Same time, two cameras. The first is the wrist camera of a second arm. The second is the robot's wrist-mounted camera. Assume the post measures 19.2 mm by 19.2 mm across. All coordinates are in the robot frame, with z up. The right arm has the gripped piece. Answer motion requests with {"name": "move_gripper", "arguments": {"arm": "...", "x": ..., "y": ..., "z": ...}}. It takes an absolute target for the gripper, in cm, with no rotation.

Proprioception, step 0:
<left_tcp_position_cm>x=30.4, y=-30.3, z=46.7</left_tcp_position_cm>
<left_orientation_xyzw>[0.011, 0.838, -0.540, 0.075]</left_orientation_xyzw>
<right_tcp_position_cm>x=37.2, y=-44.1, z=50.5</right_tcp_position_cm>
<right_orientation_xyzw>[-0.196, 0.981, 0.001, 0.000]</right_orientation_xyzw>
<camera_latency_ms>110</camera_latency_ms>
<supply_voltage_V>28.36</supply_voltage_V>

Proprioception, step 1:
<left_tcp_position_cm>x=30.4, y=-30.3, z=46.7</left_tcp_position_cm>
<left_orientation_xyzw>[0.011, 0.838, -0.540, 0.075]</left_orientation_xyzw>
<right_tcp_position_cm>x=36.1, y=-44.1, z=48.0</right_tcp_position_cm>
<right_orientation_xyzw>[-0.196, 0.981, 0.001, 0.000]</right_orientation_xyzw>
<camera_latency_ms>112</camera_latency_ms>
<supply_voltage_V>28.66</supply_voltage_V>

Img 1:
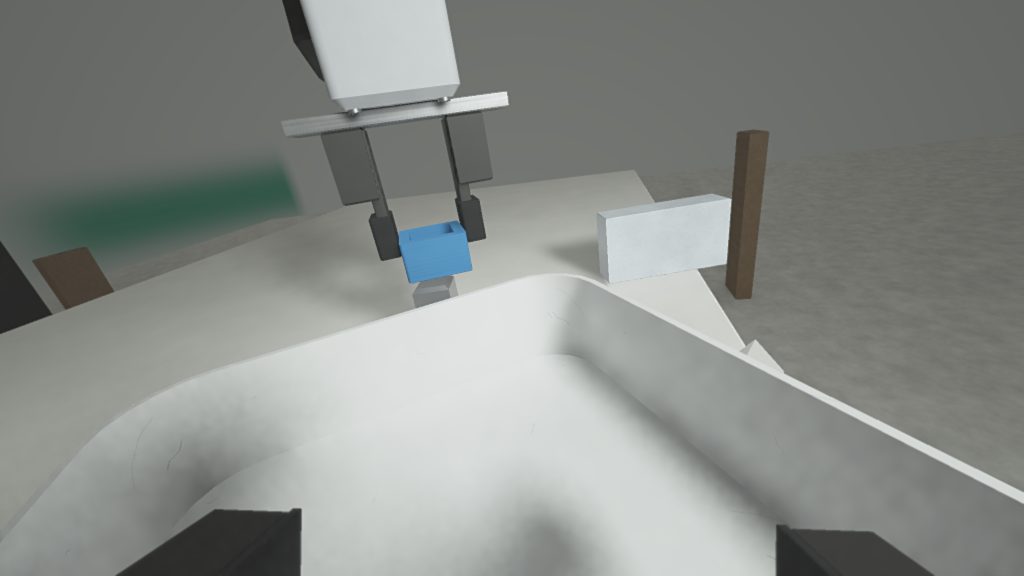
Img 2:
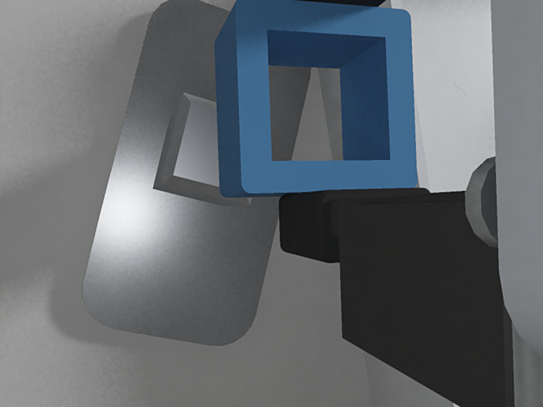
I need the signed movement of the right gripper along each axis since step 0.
x=-1.1, y=0.0, z=-2.5

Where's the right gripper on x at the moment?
36.1 cm

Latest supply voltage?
28.66 V
